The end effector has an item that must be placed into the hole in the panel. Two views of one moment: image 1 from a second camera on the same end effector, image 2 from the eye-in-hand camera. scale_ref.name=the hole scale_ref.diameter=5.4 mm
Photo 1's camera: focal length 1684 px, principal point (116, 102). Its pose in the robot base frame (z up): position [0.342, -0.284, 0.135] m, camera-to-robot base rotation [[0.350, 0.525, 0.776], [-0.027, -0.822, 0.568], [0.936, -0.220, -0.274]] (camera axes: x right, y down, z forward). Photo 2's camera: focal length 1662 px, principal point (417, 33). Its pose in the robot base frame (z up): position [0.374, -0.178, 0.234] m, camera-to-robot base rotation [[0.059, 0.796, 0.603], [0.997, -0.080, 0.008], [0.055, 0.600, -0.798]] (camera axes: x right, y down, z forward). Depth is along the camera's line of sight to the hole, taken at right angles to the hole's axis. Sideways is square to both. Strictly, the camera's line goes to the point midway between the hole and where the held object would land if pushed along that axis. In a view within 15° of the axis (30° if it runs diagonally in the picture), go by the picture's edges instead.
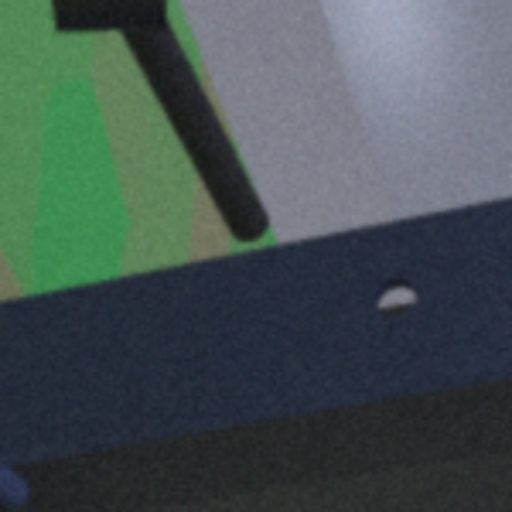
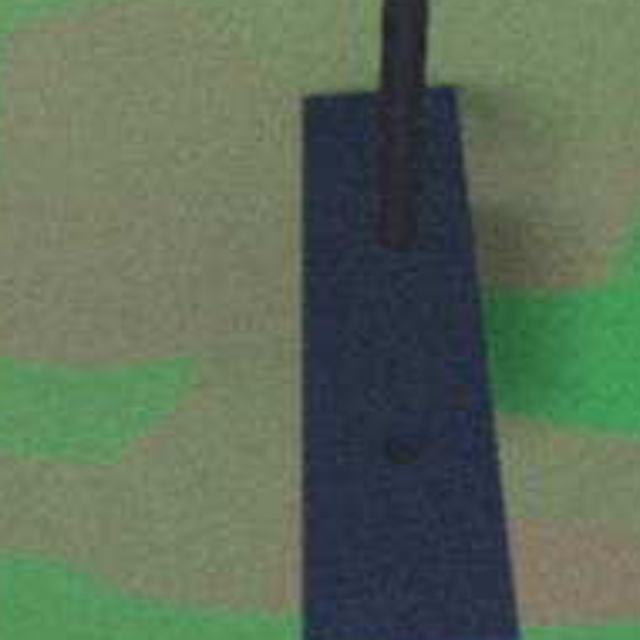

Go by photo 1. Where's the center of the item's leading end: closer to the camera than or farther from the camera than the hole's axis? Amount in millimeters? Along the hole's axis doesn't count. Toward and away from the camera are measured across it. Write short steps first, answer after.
Photo 1: tip at (251, 228), hole at (394, 297)
Photo 2: tip at (396, 243), hole at (403, 447)
Let g be the gap along the axis, d the offset away from photo 1's camera, and s the offset to the right in photo 1
s ≈ -11.3 mm
In photo 1 it looks 14.9 mm out along the axis: 0.48 g + 0.88 d + 0.05 s = 14.9
In photo 2 it looks 1.6 mm across the axis (right is positive): 0.95 d + 0.32 s = 1.6
Solving: g = 22.2 mm, d = 5.5 mm
Final answer: farther, 5.5 mm
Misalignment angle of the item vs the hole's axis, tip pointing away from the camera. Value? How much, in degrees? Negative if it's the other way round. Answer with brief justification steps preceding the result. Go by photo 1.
If it were straight, the item would be seen about 33° from end-on
It's seen about 38° from end-on
Its tail end leans 38 - 33 = 5° farther from the camera, so its tip points closer to the camera
Final answer: -5
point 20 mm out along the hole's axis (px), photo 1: (357, 224)
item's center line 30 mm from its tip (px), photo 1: (171, 77)
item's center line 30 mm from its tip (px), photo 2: (404, 44)
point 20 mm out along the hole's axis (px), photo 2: (392, 335)
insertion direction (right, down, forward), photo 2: [0.06, 0.80, 0.60]
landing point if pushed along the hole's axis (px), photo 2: (408, 368)
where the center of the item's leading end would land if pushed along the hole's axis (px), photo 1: (300, 307)
